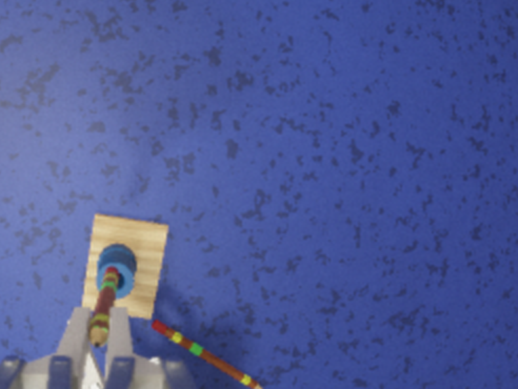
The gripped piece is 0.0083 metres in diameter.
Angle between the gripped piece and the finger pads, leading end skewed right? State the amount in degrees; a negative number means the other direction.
1
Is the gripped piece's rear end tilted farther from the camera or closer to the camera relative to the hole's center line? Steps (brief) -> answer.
If it were straight, the gripped piece would be seen about 16° from end-on
It's seen about 12° from end-on
Its rear end leans 16 - 12 = 4° closer to the camera, so its leading end points farther from the camera
Answer: closer
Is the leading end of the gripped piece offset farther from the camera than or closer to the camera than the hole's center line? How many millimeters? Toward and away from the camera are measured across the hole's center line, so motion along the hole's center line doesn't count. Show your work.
Leading end at (112, 272), hole at (114, 281)
Gap along the axis ≈ 36.2 mm
Pushed straight in, it lands at (114, 258)
Its miss has a component of 23.1 px closer to the camera
Scale that way ≈ 1.45 px/mm
Offset = 23.1 / 1.45 = 15.9 mm
Answer: closer, 15.9 mm
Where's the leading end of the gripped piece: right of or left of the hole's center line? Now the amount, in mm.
left, 2.3 mm
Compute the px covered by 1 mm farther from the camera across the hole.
1.4
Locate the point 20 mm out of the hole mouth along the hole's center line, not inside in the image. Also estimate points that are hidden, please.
(113, 290)
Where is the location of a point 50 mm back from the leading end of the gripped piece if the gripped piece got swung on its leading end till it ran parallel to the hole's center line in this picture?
(108, 300)
